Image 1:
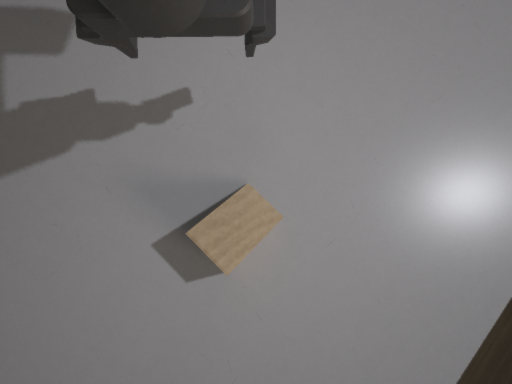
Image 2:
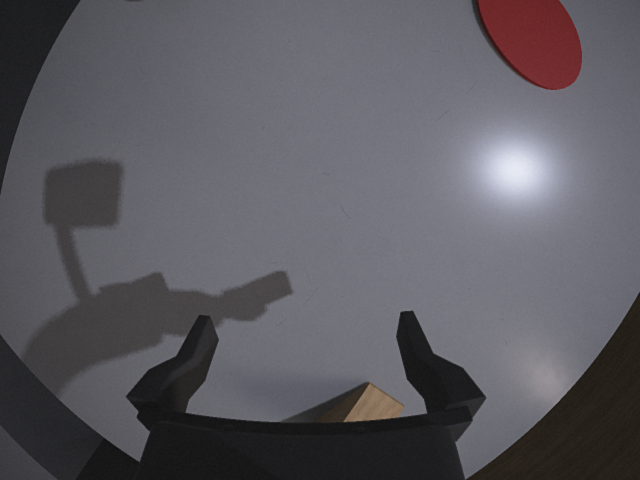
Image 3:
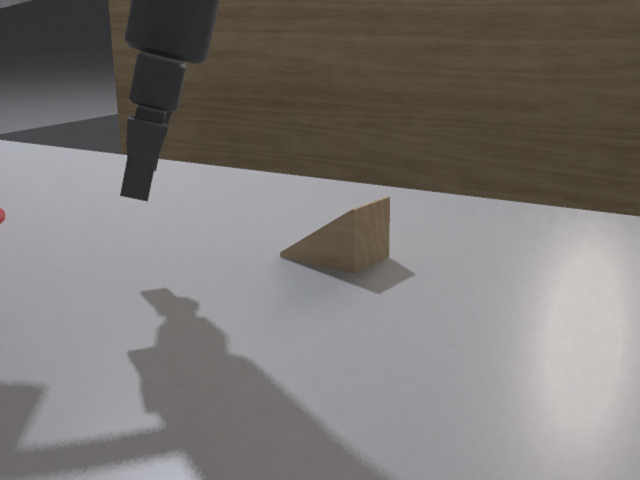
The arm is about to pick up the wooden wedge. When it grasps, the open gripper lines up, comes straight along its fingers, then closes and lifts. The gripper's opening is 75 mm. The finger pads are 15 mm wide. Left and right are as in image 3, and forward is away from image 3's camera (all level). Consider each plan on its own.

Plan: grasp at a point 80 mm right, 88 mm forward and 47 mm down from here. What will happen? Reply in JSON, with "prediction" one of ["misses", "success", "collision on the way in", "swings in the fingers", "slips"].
{"prediction": "misses"}

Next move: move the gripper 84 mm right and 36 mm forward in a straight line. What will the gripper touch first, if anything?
Nothing

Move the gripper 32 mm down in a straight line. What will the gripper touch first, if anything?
Nothing

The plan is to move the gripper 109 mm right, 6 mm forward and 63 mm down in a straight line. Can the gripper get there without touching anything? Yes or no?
No

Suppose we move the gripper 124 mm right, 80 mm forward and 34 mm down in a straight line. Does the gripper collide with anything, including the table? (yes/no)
yes
